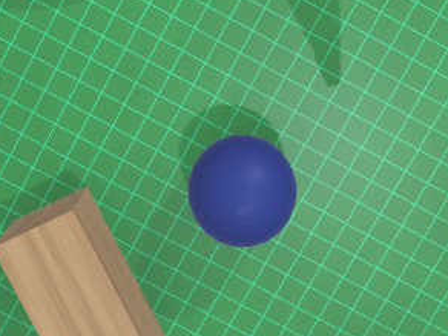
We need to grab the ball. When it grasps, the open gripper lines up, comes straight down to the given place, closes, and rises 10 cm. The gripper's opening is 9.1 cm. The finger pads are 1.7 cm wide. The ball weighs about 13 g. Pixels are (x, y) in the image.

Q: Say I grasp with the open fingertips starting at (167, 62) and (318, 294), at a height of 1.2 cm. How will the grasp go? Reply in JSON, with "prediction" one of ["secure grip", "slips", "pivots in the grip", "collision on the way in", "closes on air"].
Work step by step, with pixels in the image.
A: Way in: clear.
The fingers overlap it by 2.2 cm from their tips.
Width at the pads: 3.3 cm
Once gripped, the pads press on it head-on.
Weight: about 13 g
Center of mass: (242, 189), 0.1 cm horizontally from the middle of where it's gripped
The pads can hold that.
Answer: {"prediction": "secure grip"}
